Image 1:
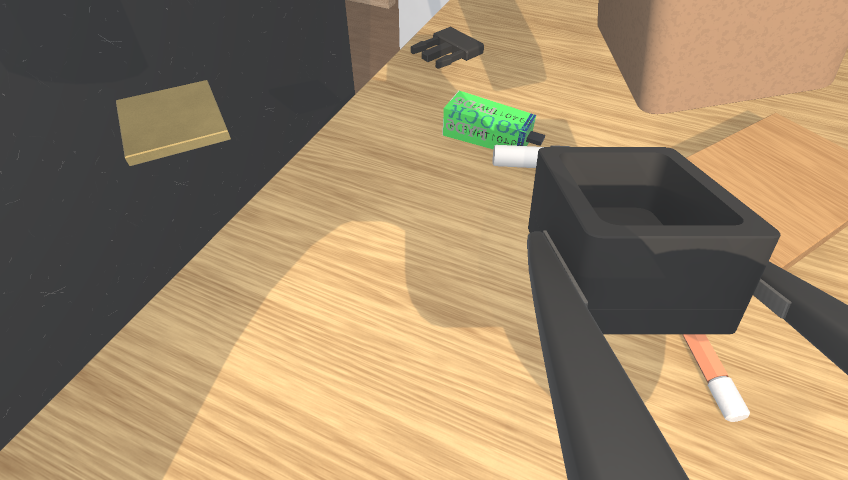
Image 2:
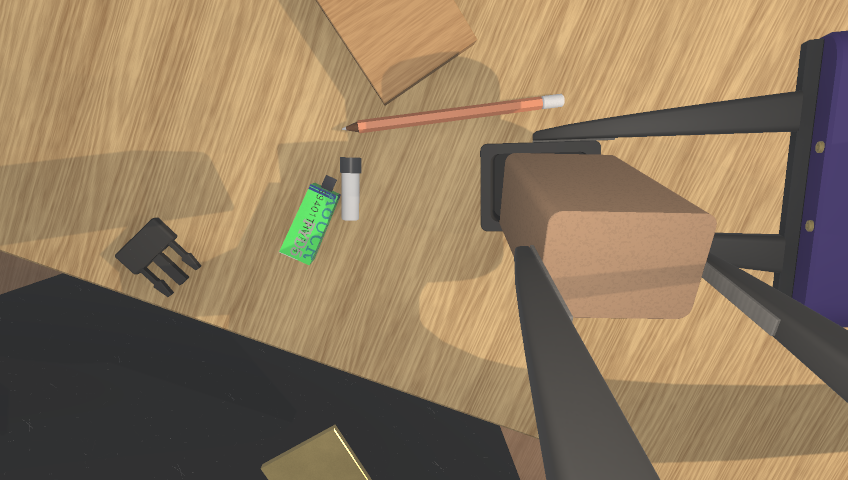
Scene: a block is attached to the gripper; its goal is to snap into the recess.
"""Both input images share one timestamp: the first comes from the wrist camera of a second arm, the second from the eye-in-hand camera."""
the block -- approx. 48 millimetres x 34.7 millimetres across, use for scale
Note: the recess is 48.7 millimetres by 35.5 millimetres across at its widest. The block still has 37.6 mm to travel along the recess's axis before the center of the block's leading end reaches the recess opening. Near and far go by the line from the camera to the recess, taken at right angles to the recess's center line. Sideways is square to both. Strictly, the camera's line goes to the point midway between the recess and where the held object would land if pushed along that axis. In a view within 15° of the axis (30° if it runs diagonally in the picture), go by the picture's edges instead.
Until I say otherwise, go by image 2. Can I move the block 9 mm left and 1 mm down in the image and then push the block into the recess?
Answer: Not yet. Swing the block's tail end 14 degrees left and 12 degrees up in the image, pivoting on its leading end. Roll it 4 degrees counterclockwise, as seen from its tail end. Then make that move, and slide it straight in.

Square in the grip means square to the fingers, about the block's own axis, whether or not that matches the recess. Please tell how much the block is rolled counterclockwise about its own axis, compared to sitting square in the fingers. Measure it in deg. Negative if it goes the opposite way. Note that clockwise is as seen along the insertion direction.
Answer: 0
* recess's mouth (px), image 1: [638, 183]
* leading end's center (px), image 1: [695, 47]
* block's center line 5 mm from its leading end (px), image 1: [699, 25]
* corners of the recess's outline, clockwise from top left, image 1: [555, 152], [663, 152], [751, 225], [604, 225]
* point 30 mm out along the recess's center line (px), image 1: [667, 73]
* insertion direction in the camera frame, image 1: [0.00, 0.85, 0.52]
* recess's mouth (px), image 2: [538, 188]
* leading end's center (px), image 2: [557, 193]
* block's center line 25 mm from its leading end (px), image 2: [575, 213]
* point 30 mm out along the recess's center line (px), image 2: [537, 193]
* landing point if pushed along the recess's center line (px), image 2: [555, 186]
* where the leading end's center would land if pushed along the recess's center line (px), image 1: [653, 196]
